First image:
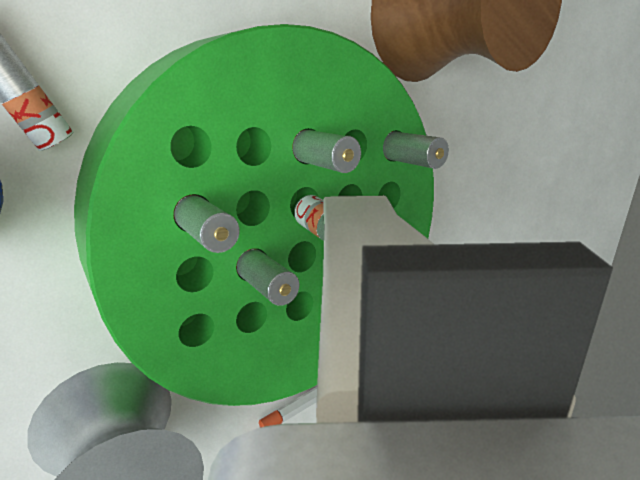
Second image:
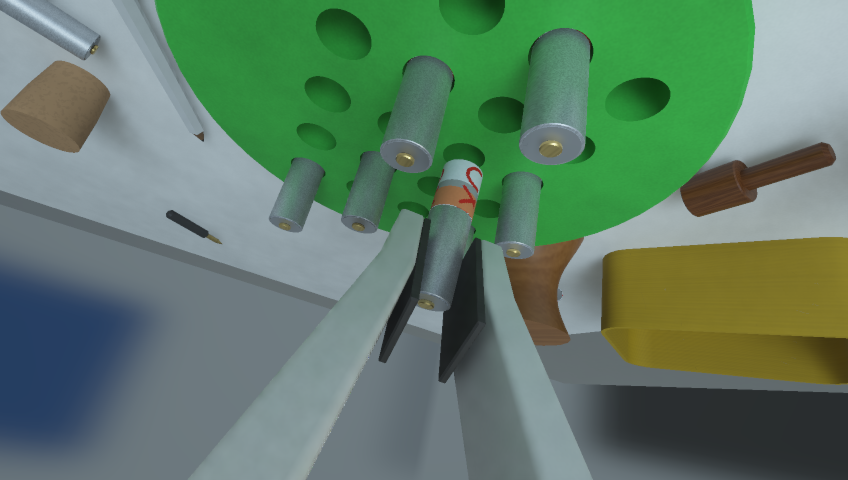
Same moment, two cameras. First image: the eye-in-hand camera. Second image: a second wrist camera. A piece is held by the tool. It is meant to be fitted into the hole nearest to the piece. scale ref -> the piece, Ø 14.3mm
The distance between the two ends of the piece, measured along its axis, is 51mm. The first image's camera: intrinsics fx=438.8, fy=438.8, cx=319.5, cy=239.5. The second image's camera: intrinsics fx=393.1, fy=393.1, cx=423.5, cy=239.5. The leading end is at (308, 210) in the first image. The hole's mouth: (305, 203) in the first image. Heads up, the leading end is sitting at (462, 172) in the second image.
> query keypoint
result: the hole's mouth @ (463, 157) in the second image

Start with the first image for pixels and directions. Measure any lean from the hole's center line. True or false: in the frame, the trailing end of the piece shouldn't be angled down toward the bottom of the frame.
True

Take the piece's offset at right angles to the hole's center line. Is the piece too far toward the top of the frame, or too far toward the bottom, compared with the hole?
Too far toward the bottom

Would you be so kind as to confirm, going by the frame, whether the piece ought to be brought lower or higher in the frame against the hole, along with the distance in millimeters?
Higher, 2.1 mm

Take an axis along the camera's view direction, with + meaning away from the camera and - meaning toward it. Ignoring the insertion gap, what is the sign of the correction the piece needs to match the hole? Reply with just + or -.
+

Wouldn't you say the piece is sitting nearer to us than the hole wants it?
Yes

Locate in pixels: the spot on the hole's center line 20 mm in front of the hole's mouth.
(329, 214)

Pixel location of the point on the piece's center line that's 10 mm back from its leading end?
(320, 217)

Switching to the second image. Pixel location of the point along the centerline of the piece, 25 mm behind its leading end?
(446, 231)

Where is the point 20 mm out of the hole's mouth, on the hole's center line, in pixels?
(454, 202)

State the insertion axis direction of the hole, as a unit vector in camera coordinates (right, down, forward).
[0.21, -0.89, 0.41]

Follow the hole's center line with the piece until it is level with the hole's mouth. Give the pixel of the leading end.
(467, 151)

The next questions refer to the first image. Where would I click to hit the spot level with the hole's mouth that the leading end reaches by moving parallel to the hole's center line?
(297, 205)
